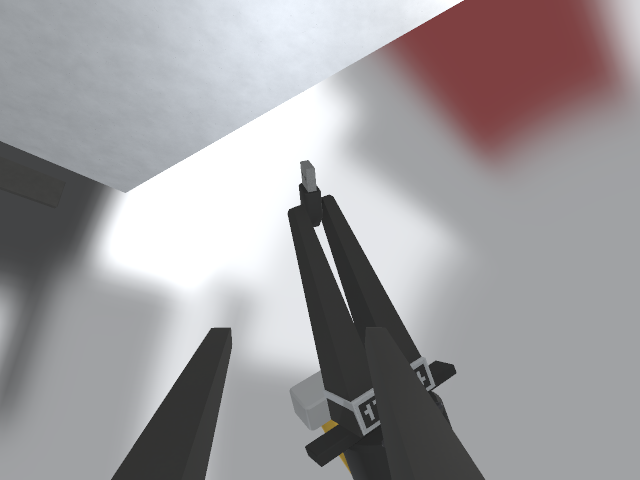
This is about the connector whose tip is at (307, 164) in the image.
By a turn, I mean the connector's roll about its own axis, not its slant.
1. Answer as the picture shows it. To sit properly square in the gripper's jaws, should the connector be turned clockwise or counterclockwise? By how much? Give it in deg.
18° counterclockwise
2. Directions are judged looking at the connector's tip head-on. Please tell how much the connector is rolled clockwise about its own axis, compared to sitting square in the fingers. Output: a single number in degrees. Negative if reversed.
18
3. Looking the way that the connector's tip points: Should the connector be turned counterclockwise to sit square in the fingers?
no
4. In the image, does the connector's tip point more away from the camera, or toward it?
toward
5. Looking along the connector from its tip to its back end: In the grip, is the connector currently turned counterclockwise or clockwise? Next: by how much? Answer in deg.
18° clockwise
